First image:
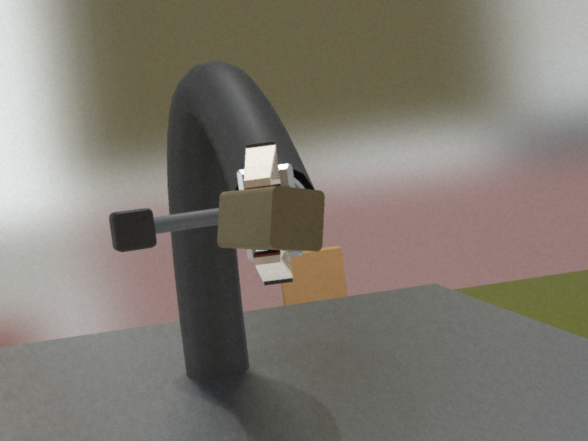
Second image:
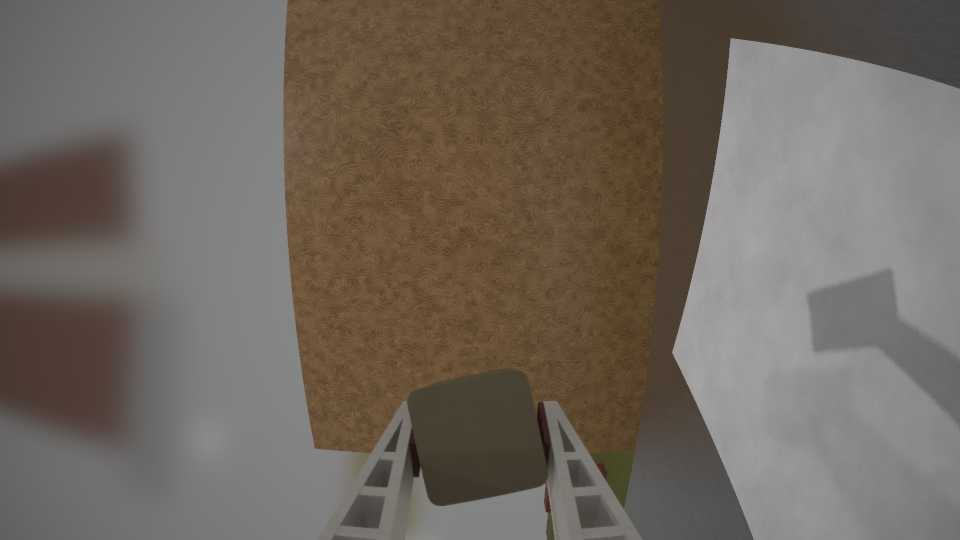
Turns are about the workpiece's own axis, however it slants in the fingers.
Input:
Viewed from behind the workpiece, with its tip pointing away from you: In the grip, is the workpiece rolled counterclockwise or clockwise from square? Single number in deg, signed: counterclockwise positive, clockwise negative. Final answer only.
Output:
12

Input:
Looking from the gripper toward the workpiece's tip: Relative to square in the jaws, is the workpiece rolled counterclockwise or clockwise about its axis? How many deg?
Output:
counterclockwise, 12 deg
